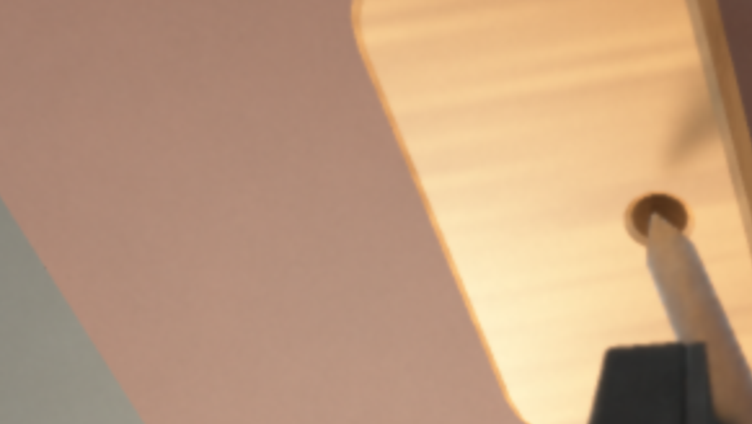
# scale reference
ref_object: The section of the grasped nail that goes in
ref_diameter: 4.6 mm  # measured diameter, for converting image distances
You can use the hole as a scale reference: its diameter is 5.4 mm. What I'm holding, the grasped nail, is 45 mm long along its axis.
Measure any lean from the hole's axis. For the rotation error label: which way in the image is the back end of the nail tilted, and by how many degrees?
Right, 14°
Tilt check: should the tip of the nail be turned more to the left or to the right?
right
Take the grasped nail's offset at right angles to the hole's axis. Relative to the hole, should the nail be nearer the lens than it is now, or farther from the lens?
Farther
